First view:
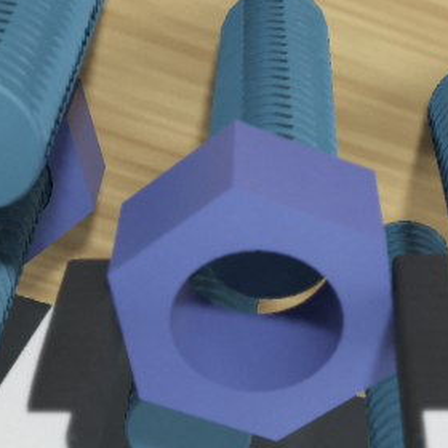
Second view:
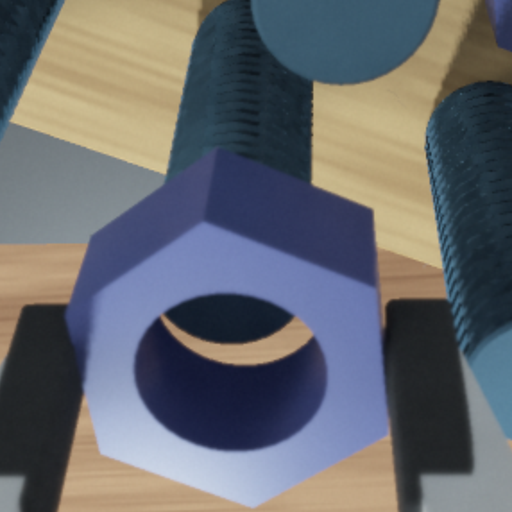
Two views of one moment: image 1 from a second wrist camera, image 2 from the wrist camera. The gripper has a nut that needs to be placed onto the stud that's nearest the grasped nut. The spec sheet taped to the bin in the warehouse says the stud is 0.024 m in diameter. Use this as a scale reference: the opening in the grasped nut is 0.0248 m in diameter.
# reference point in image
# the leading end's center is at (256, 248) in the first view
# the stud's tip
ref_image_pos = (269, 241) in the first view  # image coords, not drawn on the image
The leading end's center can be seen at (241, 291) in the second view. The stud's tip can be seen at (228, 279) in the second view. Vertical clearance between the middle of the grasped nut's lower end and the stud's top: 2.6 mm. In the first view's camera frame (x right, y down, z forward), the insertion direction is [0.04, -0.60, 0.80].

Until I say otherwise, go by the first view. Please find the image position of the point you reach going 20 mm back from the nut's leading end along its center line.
(256, 322)
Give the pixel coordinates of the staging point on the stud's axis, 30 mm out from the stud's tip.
(266, 355)
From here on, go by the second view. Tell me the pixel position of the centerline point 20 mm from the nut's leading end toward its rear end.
(230, 374)
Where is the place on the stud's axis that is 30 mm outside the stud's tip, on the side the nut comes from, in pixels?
(214, 406)
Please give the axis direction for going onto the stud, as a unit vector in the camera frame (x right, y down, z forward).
[0.08, -0.60, 0.80]
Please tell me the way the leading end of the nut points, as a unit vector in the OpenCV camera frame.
[0.10, -0.60, 0.80]
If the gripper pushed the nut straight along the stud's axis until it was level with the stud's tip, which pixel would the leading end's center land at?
(241, 281)
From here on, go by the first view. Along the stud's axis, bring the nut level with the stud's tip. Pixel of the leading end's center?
(257, 239)
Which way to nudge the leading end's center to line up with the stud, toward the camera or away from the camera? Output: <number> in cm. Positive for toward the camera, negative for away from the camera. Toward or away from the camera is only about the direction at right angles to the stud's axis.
-0.03
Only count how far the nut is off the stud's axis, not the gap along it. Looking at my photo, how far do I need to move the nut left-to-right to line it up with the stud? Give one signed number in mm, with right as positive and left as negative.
+2.0 mm
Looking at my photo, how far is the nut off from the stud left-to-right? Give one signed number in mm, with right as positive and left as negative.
-2.0 mm
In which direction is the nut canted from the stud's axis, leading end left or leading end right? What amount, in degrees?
left, 1°
